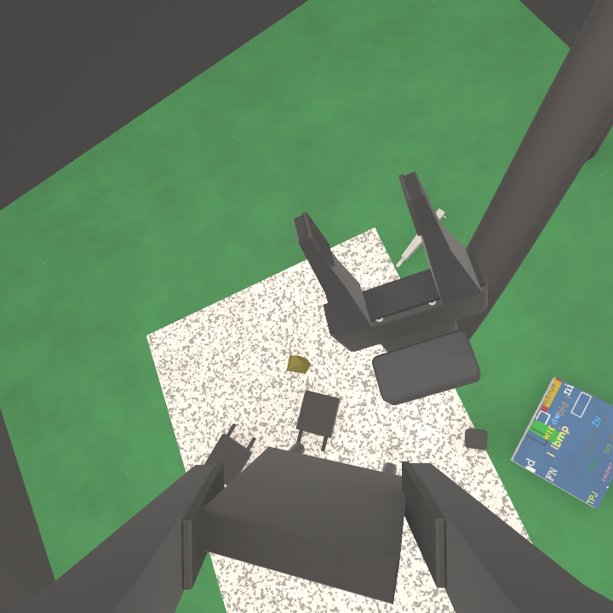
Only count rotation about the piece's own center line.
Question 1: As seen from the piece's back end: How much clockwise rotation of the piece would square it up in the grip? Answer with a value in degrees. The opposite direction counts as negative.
-9
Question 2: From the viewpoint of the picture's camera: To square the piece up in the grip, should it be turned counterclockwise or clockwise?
counterclockwise
